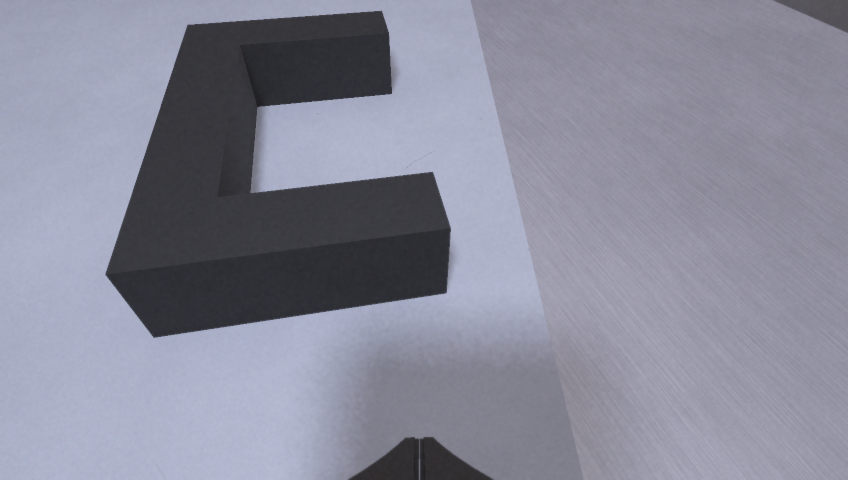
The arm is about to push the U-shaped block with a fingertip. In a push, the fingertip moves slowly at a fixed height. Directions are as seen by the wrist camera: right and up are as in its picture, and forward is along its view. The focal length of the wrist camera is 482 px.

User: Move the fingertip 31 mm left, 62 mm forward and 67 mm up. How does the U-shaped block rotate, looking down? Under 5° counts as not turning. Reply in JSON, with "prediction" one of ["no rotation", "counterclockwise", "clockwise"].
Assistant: {"prediction": "counterclockwise"}

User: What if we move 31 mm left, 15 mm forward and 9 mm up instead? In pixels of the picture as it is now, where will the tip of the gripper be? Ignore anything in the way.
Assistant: (305, 404)

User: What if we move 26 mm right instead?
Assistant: (525, 462)
